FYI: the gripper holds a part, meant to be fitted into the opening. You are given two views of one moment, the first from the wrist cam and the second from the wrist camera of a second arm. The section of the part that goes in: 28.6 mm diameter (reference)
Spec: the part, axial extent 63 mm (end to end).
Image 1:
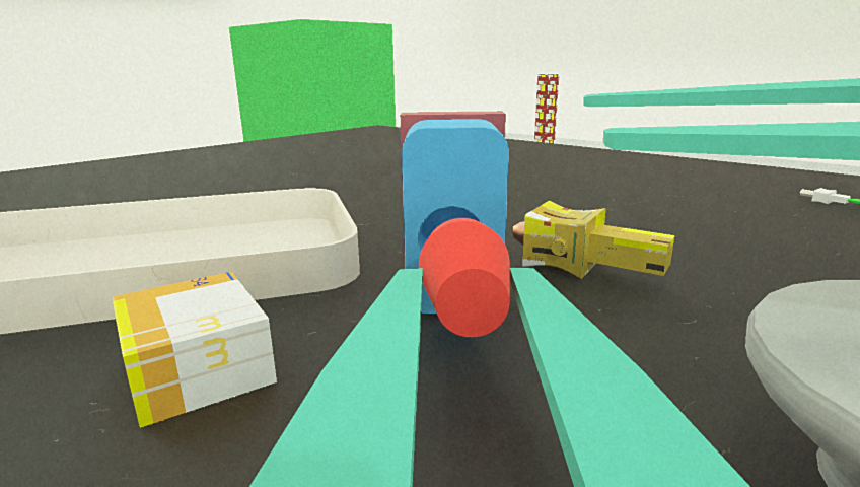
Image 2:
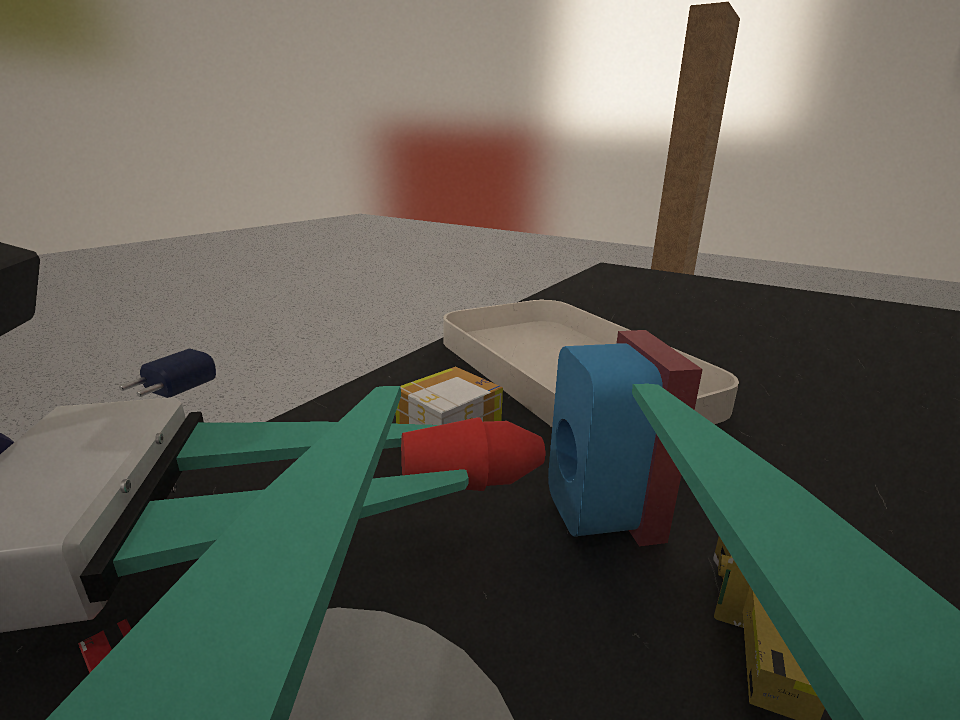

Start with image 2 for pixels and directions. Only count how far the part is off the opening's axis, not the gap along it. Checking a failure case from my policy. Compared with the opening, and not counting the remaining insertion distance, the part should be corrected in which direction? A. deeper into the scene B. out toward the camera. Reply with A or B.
A
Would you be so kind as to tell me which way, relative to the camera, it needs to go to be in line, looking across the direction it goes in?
Away from the camera
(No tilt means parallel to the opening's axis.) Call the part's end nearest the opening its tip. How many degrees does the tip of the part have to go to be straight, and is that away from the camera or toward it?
2°, toward the camera
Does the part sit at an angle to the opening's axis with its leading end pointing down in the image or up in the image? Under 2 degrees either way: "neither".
neither
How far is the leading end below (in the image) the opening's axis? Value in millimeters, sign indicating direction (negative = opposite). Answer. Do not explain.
-1
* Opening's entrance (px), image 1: [451, 238]
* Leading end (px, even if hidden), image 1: [459, 242]
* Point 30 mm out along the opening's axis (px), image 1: [453, 264]
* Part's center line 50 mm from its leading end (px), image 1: [468, 287]
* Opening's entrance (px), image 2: [565, 450]
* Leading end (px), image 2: [540, 450]
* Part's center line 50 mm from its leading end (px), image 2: [433, 456]
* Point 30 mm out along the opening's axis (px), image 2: [504, 455]
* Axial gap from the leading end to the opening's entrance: 13 mm
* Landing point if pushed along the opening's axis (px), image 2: [568, 447]
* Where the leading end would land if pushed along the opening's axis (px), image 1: [457, 232]
